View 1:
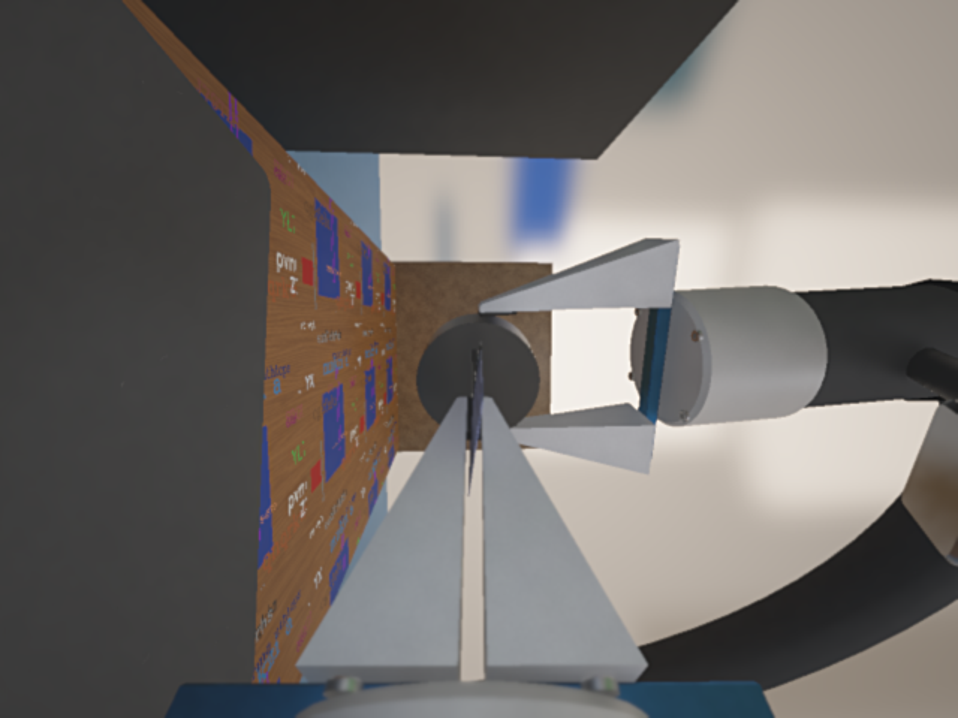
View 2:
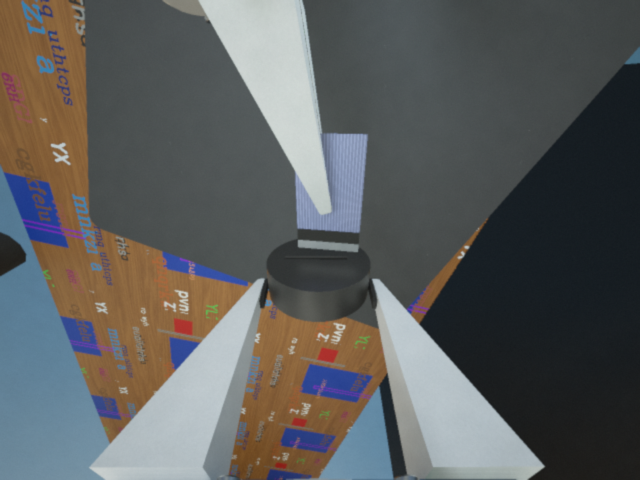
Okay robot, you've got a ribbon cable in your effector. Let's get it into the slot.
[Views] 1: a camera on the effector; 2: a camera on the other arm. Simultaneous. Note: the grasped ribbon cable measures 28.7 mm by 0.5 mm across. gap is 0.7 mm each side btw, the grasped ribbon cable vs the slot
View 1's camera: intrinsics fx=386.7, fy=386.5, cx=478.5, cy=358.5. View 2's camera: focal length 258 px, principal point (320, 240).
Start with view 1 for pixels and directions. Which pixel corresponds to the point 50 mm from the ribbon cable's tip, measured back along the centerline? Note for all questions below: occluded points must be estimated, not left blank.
(475, 448)
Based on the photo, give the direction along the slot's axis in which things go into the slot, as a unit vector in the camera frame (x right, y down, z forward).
[-0.01, -0.33, 0.95]
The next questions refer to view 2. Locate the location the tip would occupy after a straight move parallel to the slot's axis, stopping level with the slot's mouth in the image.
(327, 258)
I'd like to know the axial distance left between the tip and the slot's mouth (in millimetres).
5.0 mm
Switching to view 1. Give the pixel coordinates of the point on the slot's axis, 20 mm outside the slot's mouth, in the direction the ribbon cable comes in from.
(475, 407)
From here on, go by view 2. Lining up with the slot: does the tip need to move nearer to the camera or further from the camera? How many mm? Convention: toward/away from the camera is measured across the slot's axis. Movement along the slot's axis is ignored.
Further, 0.2 mm
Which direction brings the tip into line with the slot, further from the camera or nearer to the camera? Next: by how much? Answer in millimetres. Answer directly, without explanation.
Further, 0.2 mm
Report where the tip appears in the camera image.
(327, 249)
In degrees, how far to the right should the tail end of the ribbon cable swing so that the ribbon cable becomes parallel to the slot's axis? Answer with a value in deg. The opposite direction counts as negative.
0
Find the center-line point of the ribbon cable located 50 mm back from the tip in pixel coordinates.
(329, 136)
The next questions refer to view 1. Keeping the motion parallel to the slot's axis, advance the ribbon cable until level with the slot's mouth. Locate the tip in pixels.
(475, 373)
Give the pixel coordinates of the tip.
(475, 377)
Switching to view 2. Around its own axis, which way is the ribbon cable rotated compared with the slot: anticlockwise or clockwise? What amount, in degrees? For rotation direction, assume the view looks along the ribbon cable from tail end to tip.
Clockwise, 9°
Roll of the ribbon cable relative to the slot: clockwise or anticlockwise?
Clockwise
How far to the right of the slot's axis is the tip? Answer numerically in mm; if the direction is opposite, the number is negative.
5.4
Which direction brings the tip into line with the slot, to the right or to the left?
Left
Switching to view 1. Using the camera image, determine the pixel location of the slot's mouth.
(475, 385)
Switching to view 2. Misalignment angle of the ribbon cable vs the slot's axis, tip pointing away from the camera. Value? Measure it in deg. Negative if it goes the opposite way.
0
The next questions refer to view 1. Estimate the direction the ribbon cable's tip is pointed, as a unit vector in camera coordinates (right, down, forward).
[-0.01, -0.33, 0.95]
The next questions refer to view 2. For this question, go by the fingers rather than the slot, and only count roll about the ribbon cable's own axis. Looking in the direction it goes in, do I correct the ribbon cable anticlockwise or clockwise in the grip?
anticlockwise
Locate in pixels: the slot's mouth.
(316, 257)
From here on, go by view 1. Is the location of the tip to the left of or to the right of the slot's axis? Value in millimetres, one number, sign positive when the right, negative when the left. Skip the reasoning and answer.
0.1
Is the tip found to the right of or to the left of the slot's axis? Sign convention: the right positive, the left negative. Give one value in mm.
0.1
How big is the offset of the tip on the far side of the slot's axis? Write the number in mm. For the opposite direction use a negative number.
-5.4
